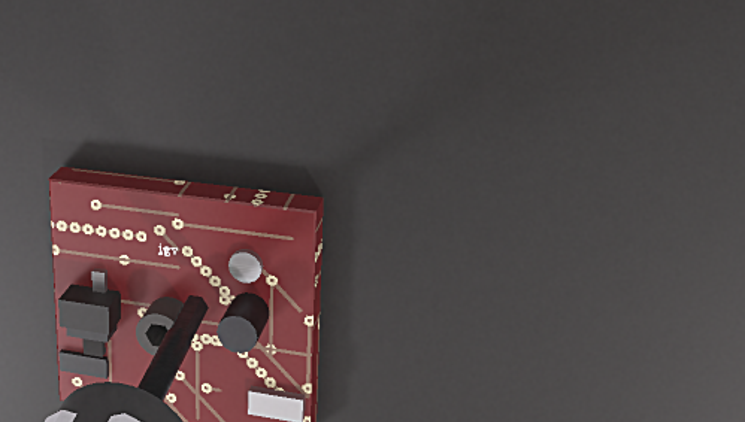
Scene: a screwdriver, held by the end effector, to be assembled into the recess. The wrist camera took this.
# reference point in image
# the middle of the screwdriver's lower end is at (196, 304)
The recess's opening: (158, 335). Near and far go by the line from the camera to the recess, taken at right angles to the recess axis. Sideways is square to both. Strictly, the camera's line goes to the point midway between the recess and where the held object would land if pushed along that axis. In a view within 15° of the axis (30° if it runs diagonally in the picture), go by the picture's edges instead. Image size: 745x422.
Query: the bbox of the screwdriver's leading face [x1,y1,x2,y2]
[184, 294, 208, 314]

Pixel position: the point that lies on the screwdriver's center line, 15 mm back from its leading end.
(169, 357)

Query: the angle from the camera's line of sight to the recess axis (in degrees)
35.2

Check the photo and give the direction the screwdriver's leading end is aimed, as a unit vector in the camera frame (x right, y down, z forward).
[0.31, -0.41, 0.86]

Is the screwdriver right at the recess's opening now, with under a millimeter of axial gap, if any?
Yes

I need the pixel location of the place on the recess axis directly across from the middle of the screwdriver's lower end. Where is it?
(158, 336)

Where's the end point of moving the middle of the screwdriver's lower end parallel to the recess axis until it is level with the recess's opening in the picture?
(196, 303)

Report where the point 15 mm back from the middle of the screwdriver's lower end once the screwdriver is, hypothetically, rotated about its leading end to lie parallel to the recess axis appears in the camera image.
(168, 349)

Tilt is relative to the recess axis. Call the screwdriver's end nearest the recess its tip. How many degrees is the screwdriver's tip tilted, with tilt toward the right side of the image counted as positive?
-3.0°

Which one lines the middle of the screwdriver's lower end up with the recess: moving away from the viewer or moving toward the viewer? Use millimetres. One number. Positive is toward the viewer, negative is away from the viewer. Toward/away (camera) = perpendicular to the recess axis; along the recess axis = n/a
-9.6

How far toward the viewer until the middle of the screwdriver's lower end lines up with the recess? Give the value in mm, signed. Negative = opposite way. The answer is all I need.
-9.6

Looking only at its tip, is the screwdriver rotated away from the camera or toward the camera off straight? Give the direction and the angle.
Toward the camera, 4.3°

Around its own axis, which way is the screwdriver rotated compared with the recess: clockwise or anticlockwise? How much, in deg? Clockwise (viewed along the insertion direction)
0.0°
